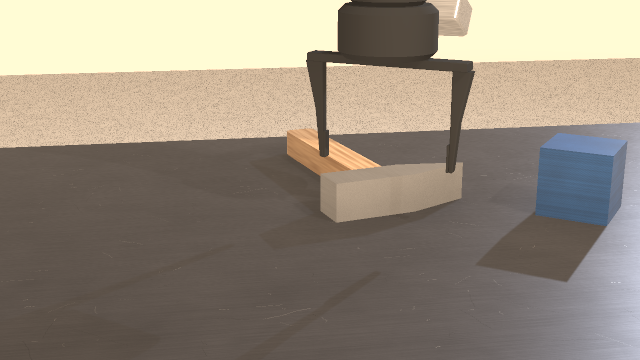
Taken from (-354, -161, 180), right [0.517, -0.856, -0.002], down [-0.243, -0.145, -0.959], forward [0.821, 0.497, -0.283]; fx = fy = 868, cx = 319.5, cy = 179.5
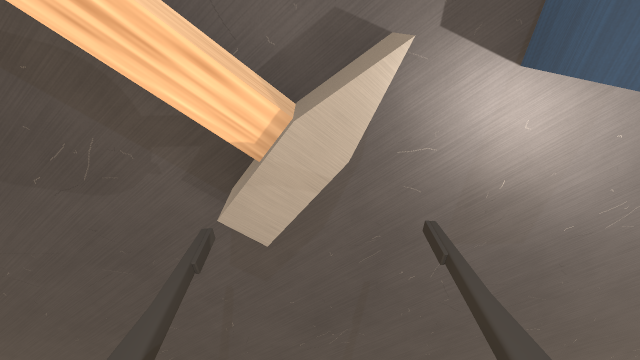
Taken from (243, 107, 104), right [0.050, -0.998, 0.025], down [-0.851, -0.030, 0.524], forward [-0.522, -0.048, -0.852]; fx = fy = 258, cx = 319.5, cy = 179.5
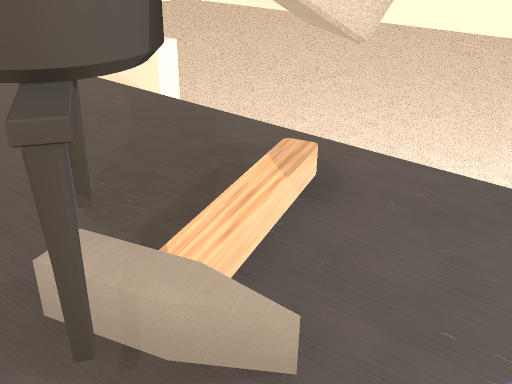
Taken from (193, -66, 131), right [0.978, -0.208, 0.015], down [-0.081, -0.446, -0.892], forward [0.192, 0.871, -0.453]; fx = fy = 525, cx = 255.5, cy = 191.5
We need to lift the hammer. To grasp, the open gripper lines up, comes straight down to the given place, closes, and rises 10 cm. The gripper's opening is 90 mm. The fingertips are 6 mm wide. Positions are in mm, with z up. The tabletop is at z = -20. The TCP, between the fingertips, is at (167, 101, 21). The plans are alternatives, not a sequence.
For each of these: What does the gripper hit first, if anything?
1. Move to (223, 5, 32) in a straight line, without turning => Nothing
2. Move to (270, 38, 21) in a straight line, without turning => The cube
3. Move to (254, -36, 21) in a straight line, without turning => The cube
